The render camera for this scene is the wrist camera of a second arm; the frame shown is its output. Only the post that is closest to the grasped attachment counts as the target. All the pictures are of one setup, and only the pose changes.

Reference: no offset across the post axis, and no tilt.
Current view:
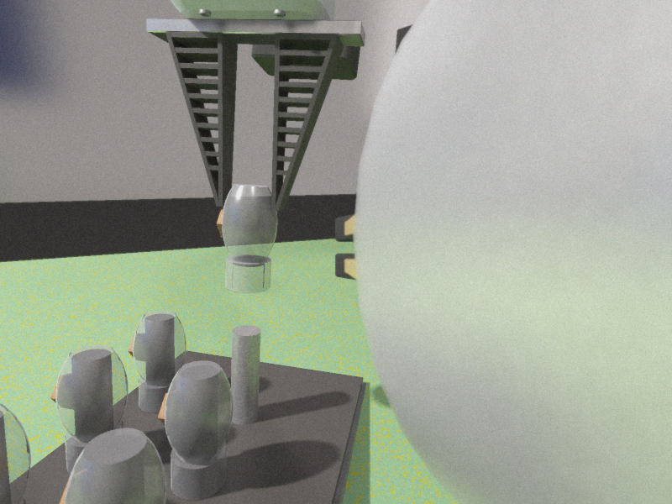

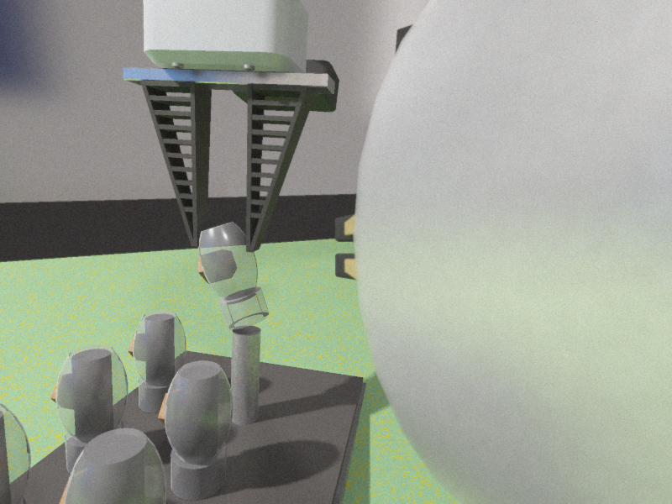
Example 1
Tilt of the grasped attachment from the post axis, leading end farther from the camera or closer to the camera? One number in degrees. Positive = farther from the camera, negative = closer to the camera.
-5
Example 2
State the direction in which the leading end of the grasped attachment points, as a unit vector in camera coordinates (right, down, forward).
[0.28, 0.95, 0.16]

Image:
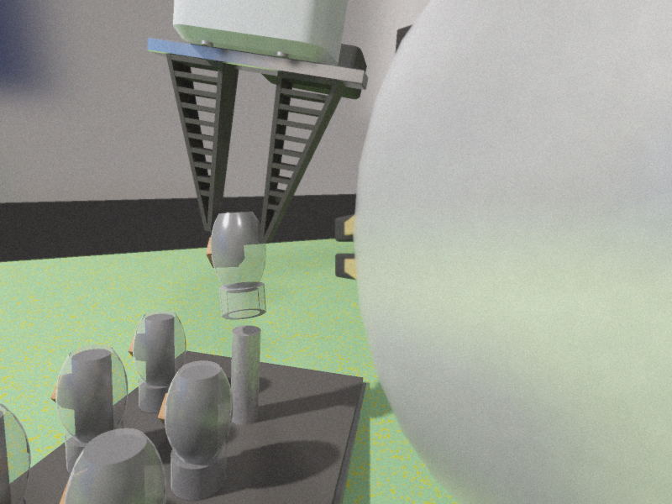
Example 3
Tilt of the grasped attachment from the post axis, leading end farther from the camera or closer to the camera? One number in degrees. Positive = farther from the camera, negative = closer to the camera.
-7
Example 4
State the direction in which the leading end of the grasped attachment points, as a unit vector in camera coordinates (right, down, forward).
[0.06, 0.99, 0.10]

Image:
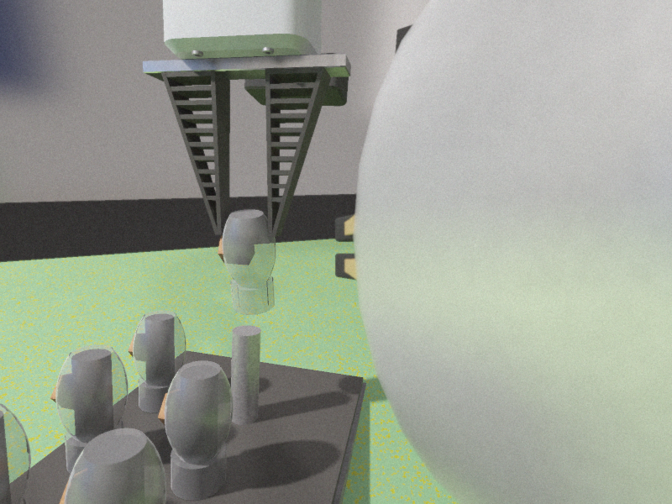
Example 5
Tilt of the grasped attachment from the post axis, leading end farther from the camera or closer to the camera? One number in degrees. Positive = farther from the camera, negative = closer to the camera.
10
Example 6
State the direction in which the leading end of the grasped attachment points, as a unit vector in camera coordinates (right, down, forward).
[0.00, 0.93, 0.37]

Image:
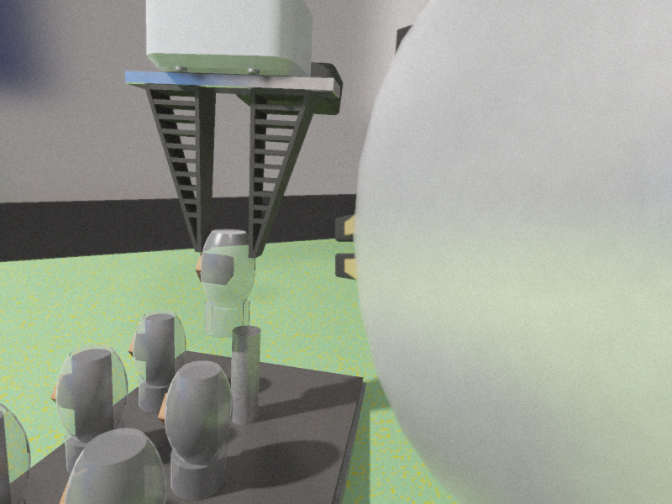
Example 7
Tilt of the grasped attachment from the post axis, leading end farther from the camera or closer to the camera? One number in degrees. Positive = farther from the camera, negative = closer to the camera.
0
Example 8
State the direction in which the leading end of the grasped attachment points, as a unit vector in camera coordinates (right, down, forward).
[-0.07, 0.98, 0.19]

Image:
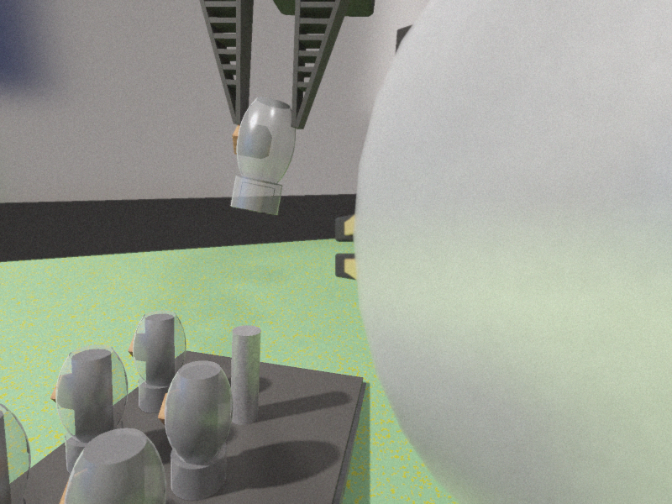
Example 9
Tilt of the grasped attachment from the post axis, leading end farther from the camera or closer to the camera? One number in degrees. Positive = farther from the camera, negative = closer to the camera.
-4
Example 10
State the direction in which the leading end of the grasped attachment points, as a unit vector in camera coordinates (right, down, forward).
[-0.19, 0.98, 0.08]

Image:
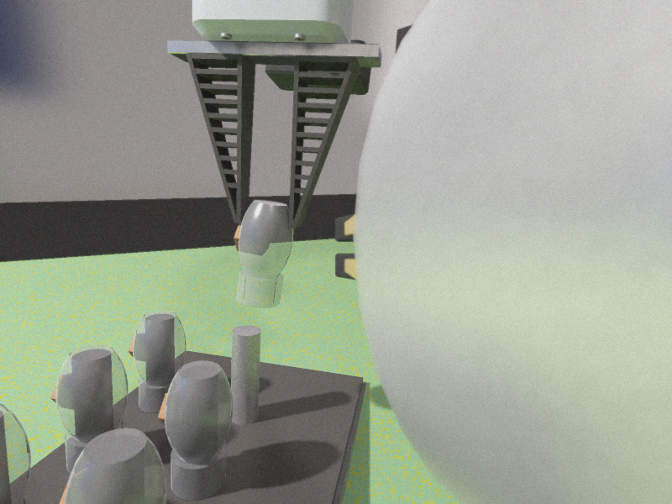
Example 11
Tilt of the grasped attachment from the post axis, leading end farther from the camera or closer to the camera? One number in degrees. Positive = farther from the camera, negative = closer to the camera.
2
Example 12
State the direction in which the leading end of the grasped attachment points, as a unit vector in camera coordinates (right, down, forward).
[-0.16, 0.97, 0.20]

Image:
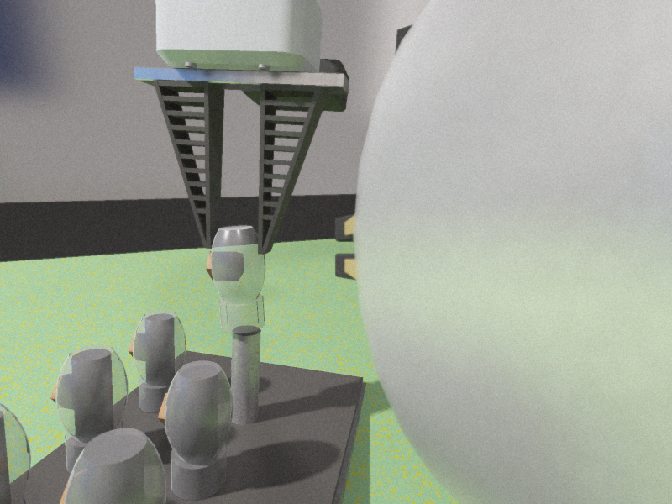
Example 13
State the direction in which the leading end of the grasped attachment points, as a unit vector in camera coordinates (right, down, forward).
[0.03, 0.98, 0.20]
